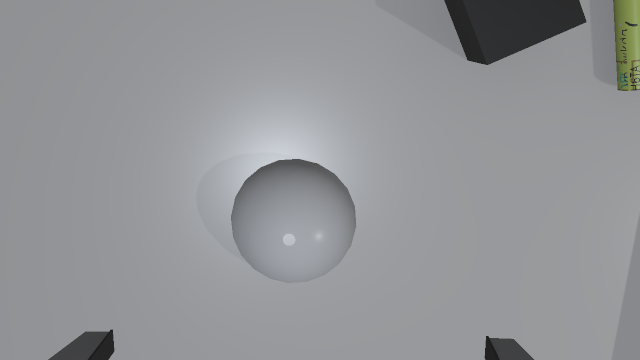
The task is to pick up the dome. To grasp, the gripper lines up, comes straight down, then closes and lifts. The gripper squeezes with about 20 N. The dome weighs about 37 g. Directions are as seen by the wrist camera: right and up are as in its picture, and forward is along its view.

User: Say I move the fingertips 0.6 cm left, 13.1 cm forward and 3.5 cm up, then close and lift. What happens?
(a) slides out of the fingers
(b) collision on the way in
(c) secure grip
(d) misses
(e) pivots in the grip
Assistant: a
